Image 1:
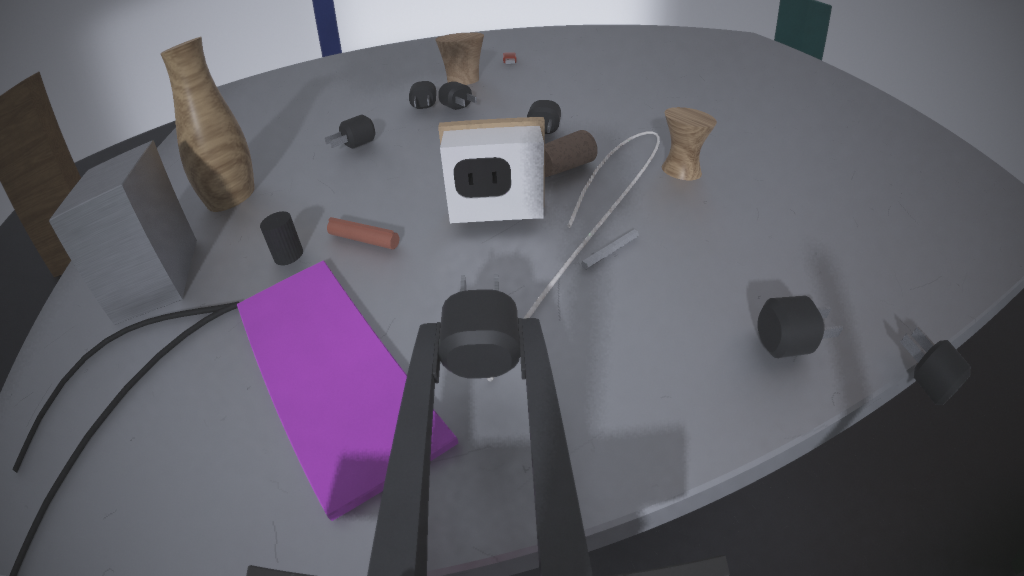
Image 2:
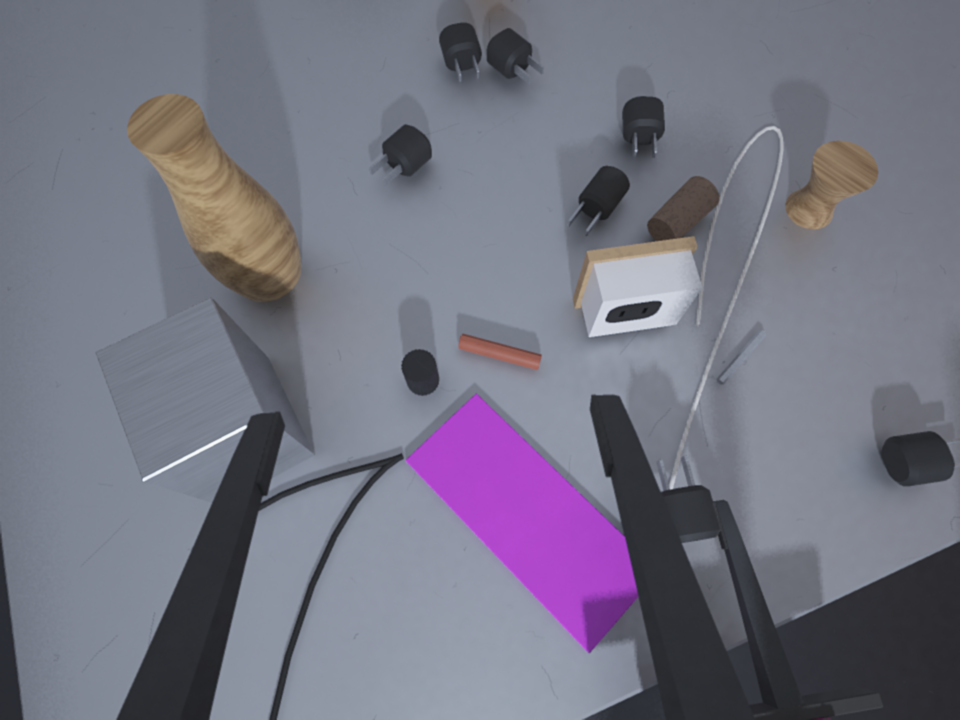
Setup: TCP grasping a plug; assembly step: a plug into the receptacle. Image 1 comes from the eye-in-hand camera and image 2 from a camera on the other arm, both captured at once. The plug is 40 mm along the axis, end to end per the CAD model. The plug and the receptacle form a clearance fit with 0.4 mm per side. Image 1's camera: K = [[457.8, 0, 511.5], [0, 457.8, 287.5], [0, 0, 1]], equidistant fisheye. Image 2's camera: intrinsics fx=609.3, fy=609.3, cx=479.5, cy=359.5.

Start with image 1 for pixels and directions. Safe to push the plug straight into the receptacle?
Yes. It's lined up and straight, so push it straight in.
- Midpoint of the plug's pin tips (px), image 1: (480, 279)
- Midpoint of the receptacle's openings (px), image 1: (482, 178)
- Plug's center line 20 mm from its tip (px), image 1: (479, 317)
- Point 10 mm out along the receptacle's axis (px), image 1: (482, 187)
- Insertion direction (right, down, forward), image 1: [-0.04, -0.67, 0.74]
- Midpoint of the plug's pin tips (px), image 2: (671, 458)
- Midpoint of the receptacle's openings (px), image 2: (633, 312)
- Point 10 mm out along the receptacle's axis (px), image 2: (637, 328)
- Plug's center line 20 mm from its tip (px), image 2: (681, 498)
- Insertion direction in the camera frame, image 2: [-0.15, -0.92, 0.35]
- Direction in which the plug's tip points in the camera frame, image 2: [-0.15, -0.93, 0.35]
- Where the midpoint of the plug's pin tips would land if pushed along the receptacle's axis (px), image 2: (633, 312)
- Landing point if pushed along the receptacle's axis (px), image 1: (482, 178)
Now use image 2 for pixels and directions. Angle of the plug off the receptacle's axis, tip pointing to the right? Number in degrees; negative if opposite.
0
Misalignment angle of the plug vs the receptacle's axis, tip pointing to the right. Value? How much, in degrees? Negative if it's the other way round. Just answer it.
0
